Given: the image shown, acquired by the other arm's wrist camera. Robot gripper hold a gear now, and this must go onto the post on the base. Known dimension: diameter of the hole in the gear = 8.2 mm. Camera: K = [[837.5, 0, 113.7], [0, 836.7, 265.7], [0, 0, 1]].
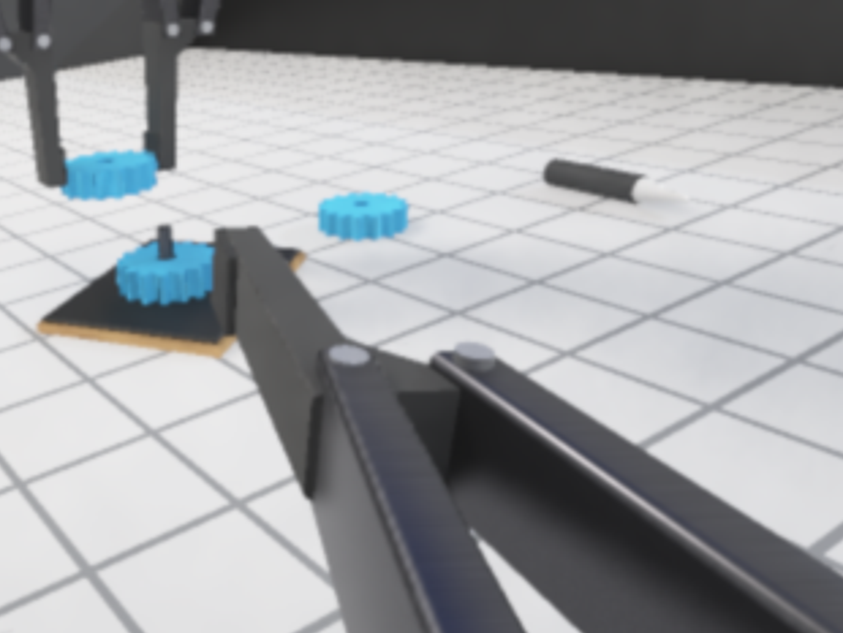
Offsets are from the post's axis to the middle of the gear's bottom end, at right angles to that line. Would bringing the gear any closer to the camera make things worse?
No

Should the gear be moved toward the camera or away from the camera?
toward the camera

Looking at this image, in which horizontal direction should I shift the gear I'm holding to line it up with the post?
To the right.

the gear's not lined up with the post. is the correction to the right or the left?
to the right

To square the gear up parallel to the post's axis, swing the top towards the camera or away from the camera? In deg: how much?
0 degrees

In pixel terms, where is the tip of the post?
(163, 225)

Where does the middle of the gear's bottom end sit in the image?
(109, 188)

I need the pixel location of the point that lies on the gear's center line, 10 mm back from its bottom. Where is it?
(106, 164)

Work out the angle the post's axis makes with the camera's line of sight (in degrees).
72 degrees

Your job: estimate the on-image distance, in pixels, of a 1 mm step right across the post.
2.6

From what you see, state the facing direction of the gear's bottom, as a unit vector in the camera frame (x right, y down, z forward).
[0.10, 0.94, 0.34]

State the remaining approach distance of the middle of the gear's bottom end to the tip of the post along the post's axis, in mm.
10.5 mm

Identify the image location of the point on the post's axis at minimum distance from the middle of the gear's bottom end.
(161, 199)

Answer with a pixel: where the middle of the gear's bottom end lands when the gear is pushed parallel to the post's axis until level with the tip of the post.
(111, 212)
